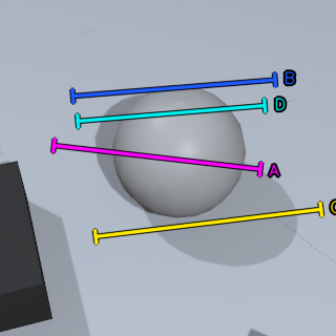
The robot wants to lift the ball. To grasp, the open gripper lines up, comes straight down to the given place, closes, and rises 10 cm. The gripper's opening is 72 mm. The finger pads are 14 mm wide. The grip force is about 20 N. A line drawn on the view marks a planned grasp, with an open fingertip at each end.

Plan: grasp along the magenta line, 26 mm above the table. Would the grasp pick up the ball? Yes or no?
Yes
